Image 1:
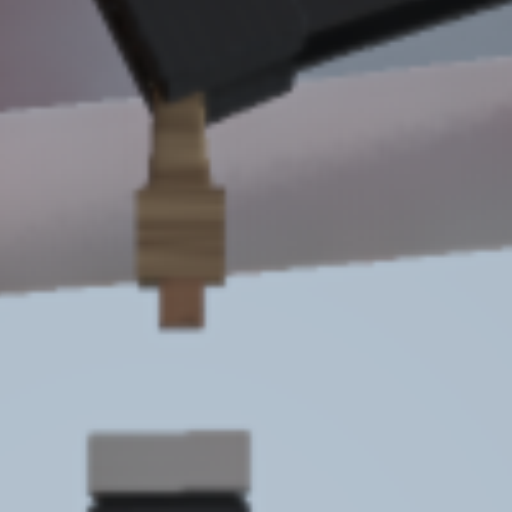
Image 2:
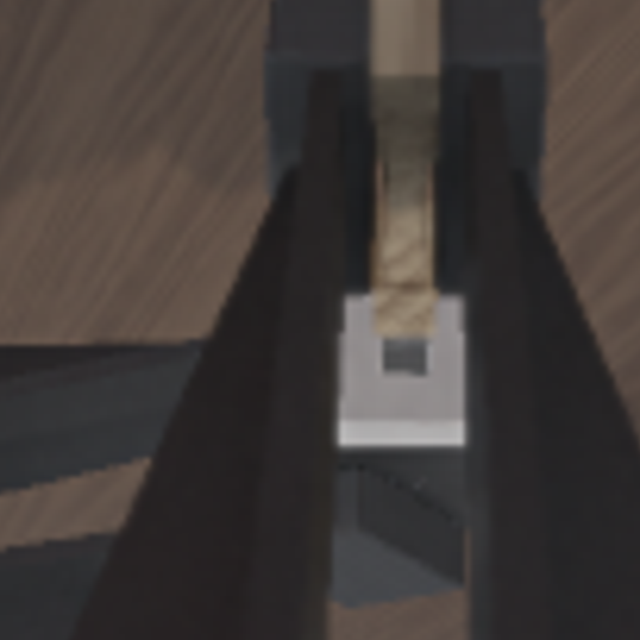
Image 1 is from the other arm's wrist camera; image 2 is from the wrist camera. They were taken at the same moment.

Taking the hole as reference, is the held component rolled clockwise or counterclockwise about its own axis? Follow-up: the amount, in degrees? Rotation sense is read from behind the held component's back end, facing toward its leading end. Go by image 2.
Can't tell exactly from this view: probably between 8 degrees clockwise and 26 degrees counterclockwise. I'd look again from closer, or from another side.

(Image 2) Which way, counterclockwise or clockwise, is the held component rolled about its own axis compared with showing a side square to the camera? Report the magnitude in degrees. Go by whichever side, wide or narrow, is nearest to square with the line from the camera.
Hard to tell from this view: probably between 15 degrees clockwise and 23 degrees counterclockwise. I'd look again from closer, or from another side.

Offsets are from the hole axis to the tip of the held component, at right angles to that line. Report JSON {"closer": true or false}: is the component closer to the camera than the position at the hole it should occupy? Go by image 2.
{"closer": true}

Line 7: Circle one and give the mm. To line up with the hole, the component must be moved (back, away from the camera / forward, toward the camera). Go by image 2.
Back, away from the camera, 2 mm

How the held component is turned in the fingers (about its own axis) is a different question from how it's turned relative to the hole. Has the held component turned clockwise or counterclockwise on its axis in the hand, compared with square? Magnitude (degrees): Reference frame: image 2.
Hard to tell from this view: somewhere between 23 degrees clockwise and 11 degrees counterclockwise. I'd look again from closer, or from another side.

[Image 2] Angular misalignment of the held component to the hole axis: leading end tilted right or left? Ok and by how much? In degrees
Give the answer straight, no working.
0 degrees
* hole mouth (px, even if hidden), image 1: (168, 440)
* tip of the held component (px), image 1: (181, 327)
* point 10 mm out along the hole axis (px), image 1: (167, 346)
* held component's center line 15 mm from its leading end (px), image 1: (179, 191)
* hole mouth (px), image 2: (405, 352)
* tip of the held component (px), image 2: (405, 316)
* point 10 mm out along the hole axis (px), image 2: (406, 311)
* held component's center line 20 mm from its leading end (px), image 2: (405, 219)
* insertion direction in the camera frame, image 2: [0.03, 0.51, 0.86]
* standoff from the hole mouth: 12 mm
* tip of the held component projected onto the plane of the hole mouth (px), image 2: (404, 366)
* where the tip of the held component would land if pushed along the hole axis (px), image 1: (183, 439)
